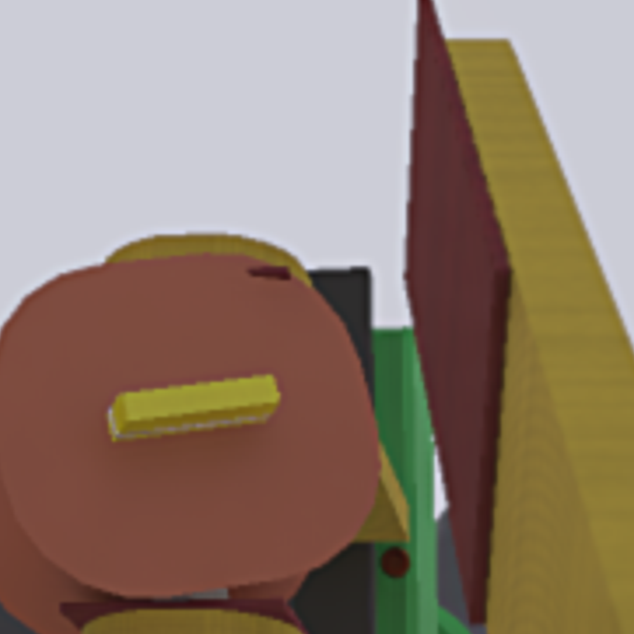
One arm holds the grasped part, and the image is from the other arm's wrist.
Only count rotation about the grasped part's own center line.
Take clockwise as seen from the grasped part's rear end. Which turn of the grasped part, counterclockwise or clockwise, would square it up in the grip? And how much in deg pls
14° counterclockwise
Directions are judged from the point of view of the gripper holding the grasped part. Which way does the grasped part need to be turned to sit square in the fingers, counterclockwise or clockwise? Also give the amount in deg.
14° counterclockwise
